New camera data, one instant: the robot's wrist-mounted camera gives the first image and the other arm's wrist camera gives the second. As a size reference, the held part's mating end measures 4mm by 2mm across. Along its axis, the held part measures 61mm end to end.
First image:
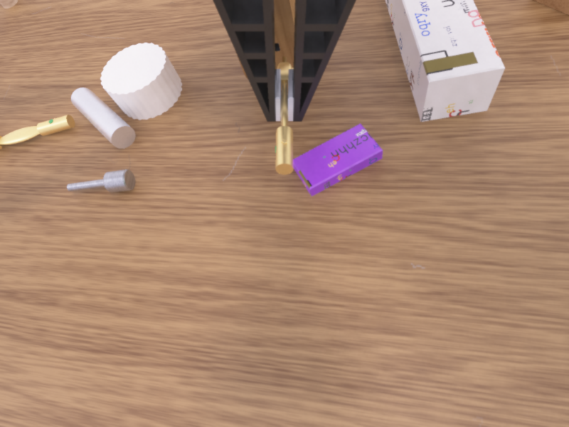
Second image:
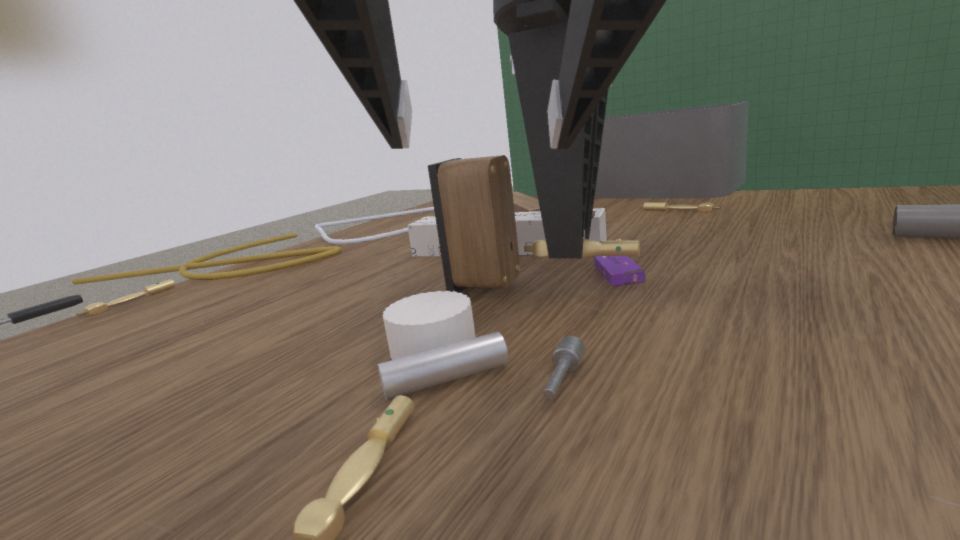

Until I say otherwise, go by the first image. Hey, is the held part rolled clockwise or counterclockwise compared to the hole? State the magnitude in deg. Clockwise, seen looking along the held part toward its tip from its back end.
Unclear from this view: somewhere between 32 degrees clockwise and 1 degree counterclockwise. I'd look again from closer, or from another side.
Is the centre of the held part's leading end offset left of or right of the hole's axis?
right
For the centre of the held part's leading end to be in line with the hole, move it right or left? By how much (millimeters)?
left, 3.6 mm
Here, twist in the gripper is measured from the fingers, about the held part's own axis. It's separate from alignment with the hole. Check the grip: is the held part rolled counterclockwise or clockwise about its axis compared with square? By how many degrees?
Unclear from this view: somewhere between 18 degrees clockwise and 15 degrees counterclockwise. A closer look or another angle would help.
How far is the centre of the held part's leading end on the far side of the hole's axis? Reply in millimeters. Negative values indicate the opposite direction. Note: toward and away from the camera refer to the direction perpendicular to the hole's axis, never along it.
1.7
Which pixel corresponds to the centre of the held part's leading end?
[284, 59]
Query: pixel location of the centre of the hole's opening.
[276, 47]
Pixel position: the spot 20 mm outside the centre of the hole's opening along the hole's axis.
[276, 77]
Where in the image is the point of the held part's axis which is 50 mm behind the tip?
[284, 145]
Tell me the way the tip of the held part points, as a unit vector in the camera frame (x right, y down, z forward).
[0.00, -0.89, 0.45]
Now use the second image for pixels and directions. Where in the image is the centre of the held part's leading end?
[524, 248]
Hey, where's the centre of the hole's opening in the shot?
[511, 246]
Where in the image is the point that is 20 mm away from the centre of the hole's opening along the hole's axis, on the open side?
[545, 245]
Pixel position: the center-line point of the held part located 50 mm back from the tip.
[615, 248]
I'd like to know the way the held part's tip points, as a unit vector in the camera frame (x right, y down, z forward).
[-0.90, -0.02, 0.43]
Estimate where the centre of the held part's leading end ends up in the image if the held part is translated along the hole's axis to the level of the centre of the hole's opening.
[513, 248]
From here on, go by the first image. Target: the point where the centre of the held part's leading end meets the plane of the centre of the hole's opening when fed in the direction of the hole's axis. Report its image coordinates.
[284, 50]
